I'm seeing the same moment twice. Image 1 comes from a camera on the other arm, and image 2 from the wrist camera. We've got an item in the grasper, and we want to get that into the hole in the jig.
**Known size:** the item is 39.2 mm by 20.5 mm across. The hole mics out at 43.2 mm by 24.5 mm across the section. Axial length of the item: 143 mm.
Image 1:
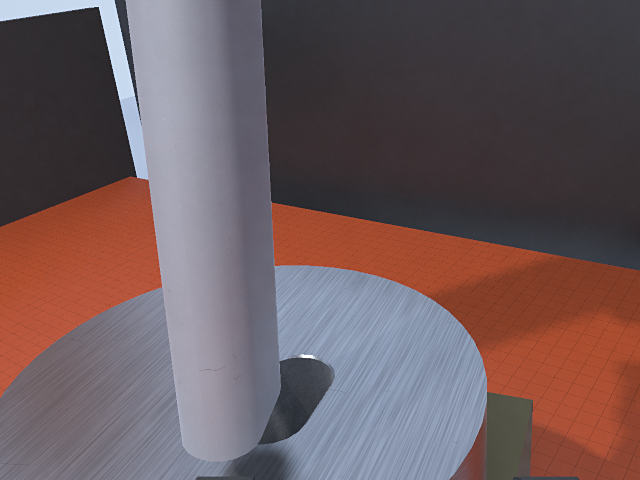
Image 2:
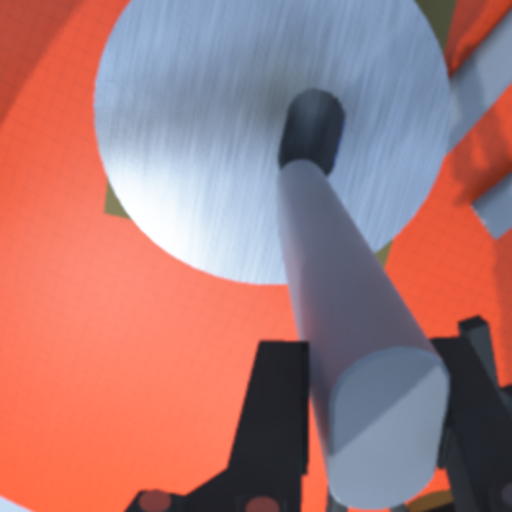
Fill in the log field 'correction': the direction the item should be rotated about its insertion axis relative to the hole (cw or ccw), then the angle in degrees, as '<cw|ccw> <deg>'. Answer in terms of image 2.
cw 13
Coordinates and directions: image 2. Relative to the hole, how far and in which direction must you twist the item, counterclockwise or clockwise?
Twist it 13° clockwise.
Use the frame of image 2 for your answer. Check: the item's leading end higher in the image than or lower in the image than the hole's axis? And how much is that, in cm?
Lower, 2.56 cm
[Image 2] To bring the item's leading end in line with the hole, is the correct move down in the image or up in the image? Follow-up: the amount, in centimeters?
Up, 2.56 cm
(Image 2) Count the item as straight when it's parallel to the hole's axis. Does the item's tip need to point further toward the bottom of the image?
No
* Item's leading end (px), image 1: (234, 412)
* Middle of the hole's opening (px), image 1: (281, 395)
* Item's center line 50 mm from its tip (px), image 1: (219, 241)
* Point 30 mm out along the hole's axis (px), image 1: (269, 311)
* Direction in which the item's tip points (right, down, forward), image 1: [0.02, 0.92, 0.39]
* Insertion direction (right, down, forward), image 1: [0.10, 0.91, 0.41]
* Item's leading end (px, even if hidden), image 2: (300, 205)
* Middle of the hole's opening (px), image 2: (311, 138)
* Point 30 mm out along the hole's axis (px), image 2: (315, 154)
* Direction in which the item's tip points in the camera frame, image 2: [-0.13, -0.20, 0.97]
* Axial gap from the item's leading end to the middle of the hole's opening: 1.38 cm
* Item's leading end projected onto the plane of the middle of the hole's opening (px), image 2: (299, 195)
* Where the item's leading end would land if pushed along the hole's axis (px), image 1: (241, 452)
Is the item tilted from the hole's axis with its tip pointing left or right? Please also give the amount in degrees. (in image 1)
Left, 5°
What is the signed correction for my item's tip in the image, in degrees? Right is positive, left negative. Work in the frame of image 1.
5°
